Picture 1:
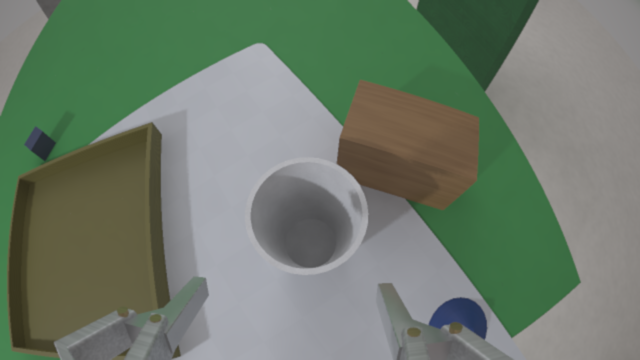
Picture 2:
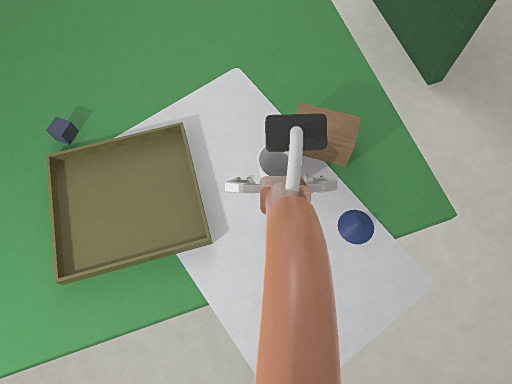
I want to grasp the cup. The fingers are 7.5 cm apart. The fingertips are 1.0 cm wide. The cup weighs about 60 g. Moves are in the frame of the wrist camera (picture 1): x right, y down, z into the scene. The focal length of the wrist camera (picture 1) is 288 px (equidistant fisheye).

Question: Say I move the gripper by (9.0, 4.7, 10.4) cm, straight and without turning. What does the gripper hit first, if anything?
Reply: Nothing

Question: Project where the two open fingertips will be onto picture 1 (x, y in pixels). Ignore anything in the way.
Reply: (368, 295) and (452, 289)
